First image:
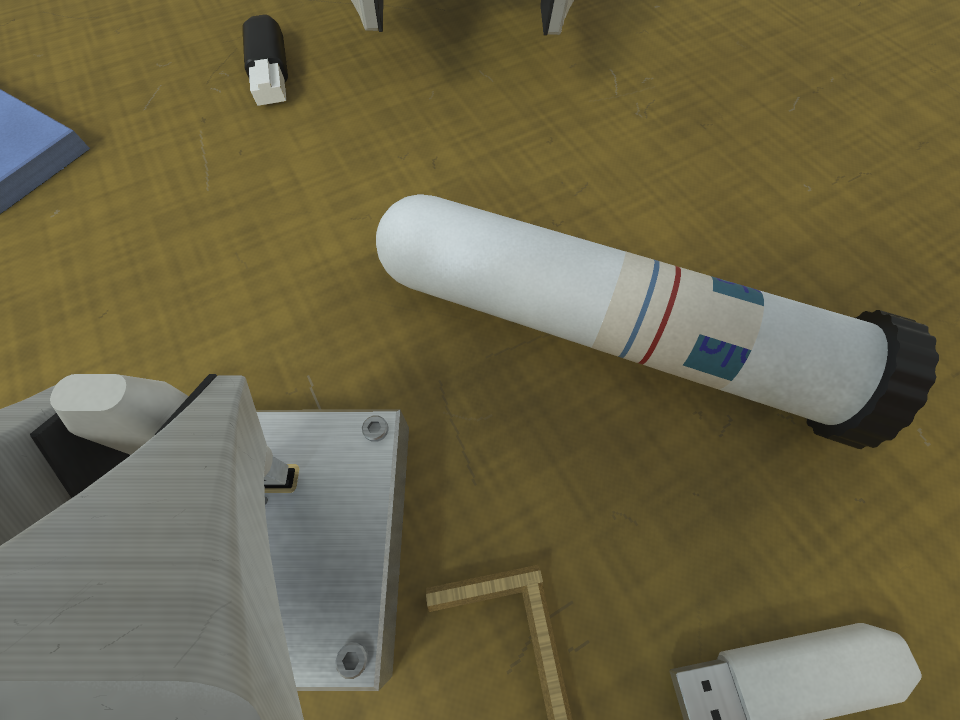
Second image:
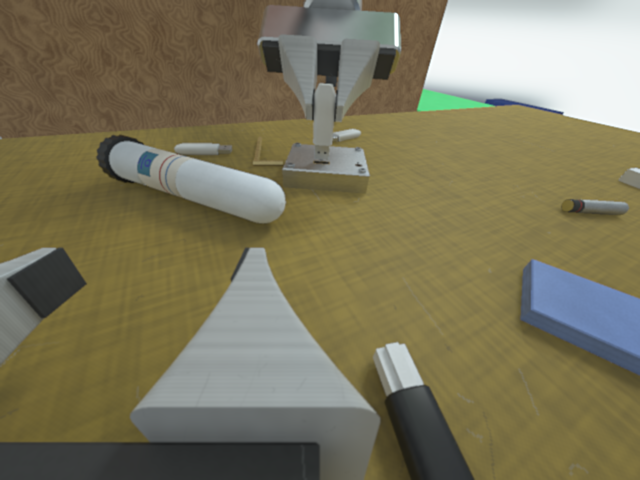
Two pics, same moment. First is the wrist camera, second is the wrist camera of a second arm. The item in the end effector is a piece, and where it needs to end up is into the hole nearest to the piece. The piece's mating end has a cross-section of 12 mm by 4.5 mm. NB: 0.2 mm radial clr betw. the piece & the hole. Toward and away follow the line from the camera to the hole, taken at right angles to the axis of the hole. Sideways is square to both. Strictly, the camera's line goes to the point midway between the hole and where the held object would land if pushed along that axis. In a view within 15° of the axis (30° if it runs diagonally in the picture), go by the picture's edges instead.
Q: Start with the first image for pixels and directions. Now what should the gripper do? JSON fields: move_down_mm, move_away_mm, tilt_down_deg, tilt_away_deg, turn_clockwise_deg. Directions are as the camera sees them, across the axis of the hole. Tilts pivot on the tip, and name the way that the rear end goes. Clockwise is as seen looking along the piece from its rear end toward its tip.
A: {"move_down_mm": 0.1, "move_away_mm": 0.0, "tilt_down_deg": 0, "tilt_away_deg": 0, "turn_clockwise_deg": 0}
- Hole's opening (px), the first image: [267, 478]
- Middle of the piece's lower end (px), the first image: [261, 474]
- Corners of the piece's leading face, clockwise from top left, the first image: [237, 465], [289, 465], [285, 484], [233, 484]
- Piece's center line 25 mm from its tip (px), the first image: [203, 446]
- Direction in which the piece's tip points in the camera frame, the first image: [0.00, 0.43, 0.90]
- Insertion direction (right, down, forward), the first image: [0.01, 0.43, 0.90]
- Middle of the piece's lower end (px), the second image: [321, 158]
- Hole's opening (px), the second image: [321, 162]
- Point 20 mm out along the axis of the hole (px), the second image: [323, 138]
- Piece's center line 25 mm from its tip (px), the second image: [323, 126]
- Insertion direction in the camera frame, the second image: [-0.06, 0.76, 0.64]
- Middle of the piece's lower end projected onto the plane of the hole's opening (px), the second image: [321, 162]
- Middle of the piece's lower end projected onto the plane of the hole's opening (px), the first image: [267, 477]

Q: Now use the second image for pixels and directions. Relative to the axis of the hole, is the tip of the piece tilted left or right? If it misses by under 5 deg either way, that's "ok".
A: ok

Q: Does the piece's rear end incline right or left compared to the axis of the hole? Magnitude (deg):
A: 0 deg
